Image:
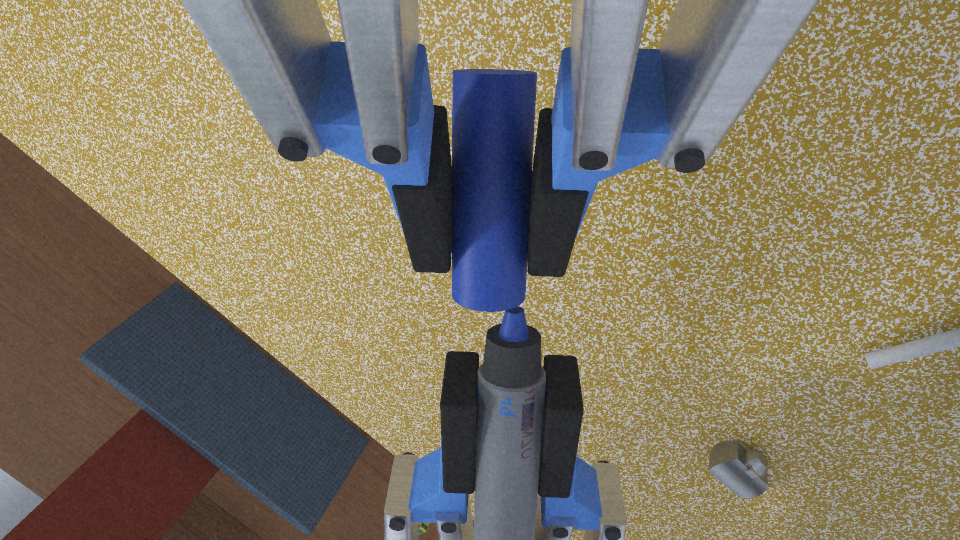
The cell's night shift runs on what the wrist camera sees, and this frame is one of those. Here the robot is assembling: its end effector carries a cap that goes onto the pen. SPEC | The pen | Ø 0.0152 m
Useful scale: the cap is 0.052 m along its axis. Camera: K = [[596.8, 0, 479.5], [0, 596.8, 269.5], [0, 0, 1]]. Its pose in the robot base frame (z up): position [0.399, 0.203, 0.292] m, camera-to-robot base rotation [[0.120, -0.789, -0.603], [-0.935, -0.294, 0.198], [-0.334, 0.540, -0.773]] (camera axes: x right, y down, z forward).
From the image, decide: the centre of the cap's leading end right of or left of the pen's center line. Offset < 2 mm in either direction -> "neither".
Left
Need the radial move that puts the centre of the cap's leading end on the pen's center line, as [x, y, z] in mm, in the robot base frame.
[0.7, -6.2, -2.1]
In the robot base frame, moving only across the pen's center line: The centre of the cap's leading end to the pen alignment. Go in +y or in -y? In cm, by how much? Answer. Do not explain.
-y, 0.62 cm
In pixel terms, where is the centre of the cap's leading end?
[488, 296]
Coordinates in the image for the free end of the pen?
[514, 309]
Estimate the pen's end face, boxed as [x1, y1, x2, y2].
[505, 305, 524, 313]
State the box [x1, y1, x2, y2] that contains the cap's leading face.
[451, 282, 525, 312]
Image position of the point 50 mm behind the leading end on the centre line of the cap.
[494, 82]
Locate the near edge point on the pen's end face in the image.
[514, 313]
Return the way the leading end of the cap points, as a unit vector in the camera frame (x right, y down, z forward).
[-0.02, 0.93, 0.37]
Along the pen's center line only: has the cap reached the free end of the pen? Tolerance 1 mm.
No
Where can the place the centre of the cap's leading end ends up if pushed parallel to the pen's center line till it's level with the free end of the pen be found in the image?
[488, 309]
